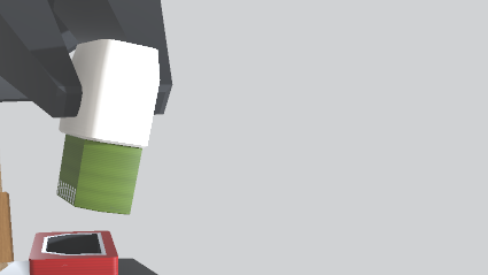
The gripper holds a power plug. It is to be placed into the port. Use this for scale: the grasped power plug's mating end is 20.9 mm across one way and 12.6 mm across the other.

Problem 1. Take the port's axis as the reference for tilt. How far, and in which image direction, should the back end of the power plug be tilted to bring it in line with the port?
11° to the left
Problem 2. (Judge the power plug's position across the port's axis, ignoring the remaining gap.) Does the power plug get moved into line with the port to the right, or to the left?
left
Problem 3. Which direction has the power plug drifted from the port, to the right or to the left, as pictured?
It has drifted to the right.
